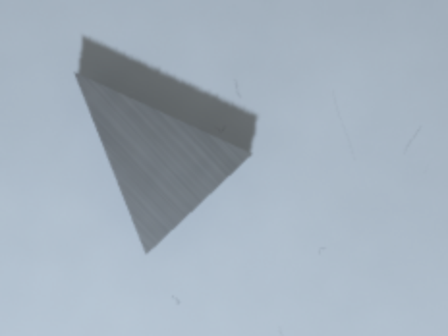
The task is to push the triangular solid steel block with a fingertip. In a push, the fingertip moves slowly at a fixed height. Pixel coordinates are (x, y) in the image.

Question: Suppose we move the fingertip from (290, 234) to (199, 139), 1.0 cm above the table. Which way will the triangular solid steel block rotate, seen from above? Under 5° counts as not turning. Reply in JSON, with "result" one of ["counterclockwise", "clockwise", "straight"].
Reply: {"result": "counterclockwise"}
